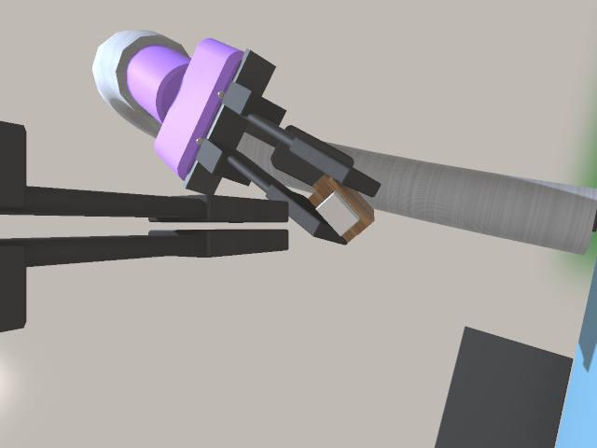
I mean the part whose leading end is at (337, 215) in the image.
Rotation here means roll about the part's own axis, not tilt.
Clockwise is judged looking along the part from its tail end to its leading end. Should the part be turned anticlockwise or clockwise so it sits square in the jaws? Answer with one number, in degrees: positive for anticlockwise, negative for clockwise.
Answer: -19
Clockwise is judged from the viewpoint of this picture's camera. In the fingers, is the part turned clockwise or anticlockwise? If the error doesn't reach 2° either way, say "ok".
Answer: Clockwise
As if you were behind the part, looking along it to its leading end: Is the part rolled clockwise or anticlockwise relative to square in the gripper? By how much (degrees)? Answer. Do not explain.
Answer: 19° anticlockwise
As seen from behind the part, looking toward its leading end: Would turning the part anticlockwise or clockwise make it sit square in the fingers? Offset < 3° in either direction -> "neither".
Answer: Clockwise
